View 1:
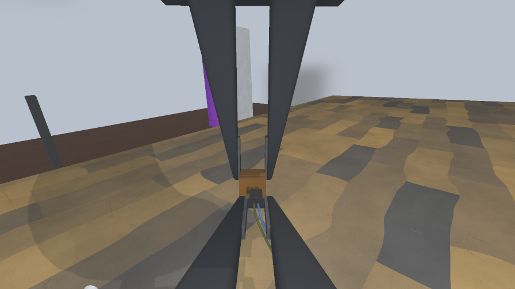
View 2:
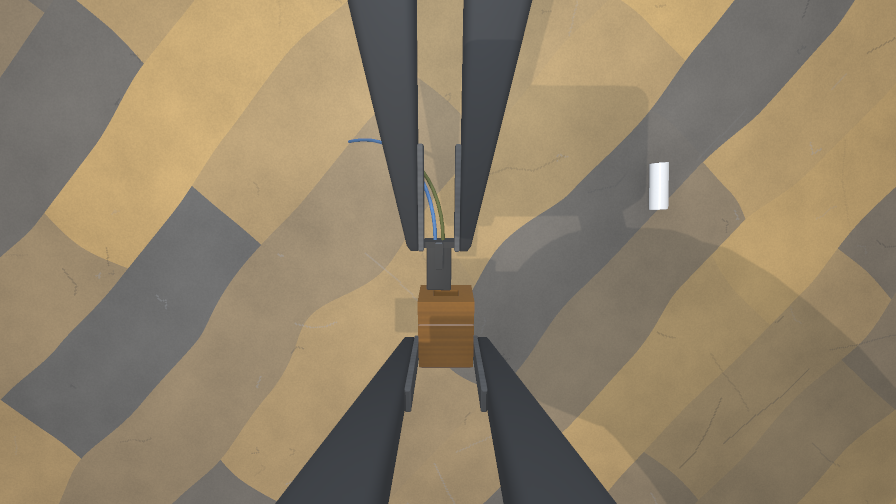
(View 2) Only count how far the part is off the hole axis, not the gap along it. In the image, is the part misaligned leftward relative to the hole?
Yes
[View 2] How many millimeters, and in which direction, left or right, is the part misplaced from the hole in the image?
2.3 mm, left
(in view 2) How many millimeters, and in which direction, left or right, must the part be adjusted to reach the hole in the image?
2.3 mm, right
